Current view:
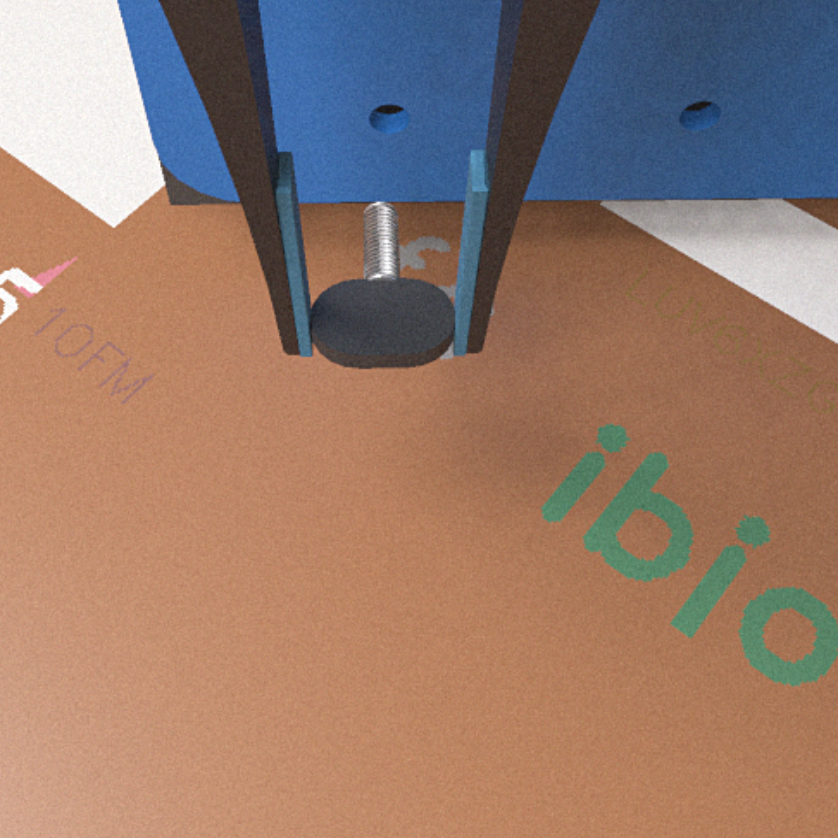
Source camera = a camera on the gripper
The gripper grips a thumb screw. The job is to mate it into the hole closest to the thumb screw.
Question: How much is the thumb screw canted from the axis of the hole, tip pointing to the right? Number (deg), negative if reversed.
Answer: -1
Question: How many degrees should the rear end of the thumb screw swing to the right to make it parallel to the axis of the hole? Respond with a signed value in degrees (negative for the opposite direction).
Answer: -1
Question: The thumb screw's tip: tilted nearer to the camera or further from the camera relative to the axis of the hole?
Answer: further
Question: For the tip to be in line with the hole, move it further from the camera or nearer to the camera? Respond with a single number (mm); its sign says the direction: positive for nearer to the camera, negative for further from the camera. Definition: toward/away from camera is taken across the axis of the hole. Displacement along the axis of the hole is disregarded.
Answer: 0.7
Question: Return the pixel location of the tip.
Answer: (380, 214)
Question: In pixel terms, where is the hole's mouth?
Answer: (389, 119)
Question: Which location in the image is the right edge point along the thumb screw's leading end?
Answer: (398, 213)
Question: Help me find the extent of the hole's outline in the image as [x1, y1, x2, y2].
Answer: [369, 104, 409, 133]
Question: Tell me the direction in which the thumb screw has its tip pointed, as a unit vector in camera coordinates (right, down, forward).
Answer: [-0.01, -0.79, 0.61]
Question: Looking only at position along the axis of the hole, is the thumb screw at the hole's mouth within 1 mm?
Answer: no
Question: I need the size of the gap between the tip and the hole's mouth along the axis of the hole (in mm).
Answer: 17.3
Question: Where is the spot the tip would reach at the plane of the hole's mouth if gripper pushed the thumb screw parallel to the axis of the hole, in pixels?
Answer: (380, 122)
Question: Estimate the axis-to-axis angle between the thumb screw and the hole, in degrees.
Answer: 7
